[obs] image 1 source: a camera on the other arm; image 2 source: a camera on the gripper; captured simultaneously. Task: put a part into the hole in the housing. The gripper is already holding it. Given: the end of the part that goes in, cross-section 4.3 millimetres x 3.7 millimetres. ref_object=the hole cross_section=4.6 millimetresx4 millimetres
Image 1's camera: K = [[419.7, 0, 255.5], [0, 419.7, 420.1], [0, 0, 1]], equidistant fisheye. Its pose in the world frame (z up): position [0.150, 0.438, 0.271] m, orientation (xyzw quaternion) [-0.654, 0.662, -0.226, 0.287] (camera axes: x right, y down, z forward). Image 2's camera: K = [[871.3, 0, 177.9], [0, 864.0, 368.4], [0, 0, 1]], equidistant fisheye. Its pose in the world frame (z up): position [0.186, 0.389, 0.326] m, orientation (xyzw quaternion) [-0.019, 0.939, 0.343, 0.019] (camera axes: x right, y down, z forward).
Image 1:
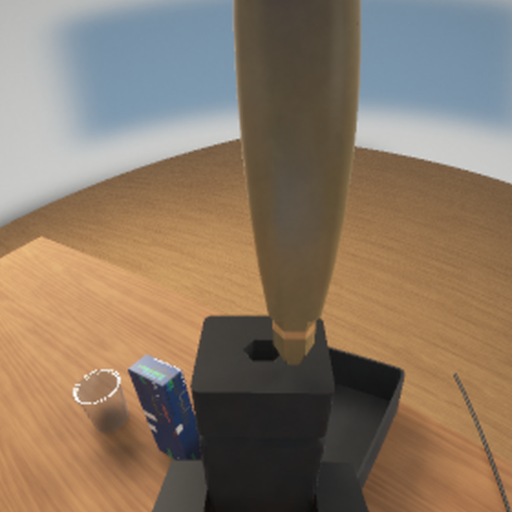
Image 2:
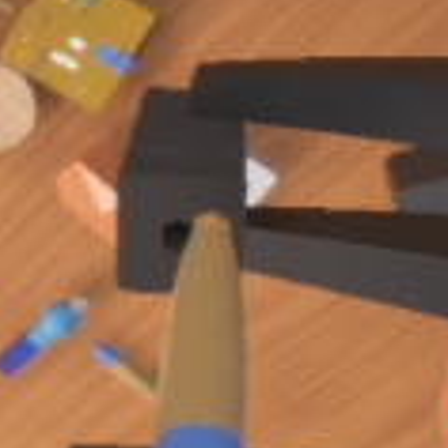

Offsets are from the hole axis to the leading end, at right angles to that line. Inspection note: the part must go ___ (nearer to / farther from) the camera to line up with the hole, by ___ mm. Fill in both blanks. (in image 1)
Farther from, 3.3 mm
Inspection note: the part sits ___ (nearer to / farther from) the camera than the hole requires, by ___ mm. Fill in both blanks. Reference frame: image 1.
Nearer to, 3.3 mm
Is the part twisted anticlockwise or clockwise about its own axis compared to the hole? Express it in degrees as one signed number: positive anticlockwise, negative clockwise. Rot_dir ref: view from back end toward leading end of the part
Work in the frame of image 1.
0.0
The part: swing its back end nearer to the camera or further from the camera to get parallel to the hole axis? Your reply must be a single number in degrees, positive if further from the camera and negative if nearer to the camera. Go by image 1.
-0.1
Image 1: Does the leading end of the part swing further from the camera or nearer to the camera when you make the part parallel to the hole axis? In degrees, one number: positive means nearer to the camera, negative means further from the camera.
-0.1
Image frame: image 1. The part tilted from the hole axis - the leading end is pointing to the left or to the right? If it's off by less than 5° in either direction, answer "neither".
neither
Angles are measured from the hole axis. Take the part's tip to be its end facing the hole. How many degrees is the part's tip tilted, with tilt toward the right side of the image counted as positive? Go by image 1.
1.7°
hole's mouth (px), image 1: (263, 349)
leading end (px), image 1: (293, 358)
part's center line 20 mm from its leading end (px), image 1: (297, 170)
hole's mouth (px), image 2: (180, 237)
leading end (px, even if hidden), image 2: (211, 219)
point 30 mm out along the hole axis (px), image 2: (161, 397)
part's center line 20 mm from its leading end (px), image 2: (206, 319)
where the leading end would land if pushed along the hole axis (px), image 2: (212, 213)
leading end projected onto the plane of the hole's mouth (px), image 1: (292, 369)
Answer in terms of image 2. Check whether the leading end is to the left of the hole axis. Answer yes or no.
no
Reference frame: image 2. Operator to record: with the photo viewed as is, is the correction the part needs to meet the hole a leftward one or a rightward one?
Leftward
